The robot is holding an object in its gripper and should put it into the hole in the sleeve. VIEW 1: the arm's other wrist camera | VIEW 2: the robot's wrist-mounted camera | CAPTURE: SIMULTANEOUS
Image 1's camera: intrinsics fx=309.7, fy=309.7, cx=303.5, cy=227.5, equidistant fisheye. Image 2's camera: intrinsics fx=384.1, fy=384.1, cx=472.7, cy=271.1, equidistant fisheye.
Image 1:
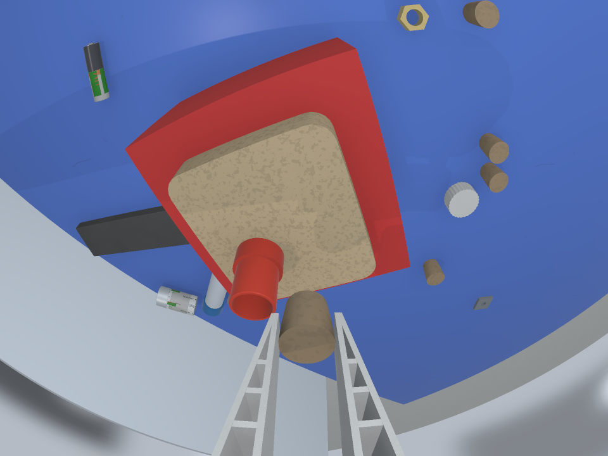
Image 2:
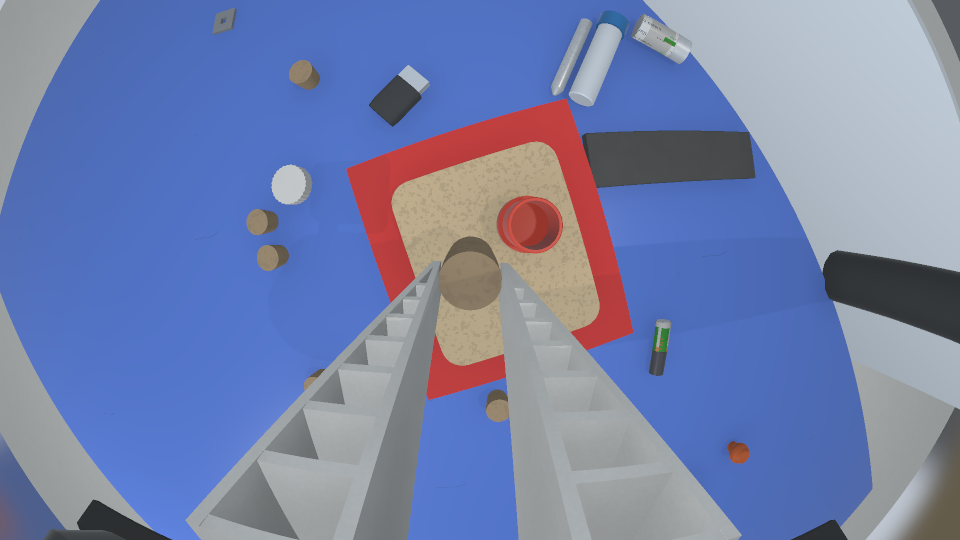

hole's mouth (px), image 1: (252, 307)
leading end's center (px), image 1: (306, 306)
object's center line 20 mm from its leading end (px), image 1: (306, 339)
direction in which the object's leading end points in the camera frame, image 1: [0.00, -0.42, 0.91]
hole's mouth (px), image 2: (535, 225)
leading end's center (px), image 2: (470, 258)
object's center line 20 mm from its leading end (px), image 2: (470, 278)
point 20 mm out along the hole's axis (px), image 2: (545, 226)
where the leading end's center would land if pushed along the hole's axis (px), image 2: (470, 256)
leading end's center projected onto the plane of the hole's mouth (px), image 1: (306, 289)
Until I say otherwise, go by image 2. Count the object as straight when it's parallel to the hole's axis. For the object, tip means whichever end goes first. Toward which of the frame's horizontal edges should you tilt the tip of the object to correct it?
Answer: Toward the bottom edge
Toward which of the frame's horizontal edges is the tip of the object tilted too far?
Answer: Toward the top edge
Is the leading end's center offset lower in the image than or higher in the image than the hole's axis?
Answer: lower
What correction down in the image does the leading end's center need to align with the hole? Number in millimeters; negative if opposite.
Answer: -12.9
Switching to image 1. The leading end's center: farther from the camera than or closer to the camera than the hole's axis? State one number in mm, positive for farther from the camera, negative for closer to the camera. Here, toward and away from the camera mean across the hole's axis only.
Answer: -16.8
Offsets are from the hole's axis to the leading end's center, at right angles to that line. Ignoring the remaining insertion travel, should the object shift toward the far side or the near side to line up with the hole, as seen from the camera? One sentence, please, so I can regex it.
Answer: It should shift toward the far side.
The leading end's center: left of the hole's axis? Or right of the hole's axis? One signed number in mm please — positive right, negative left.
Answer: 24.8
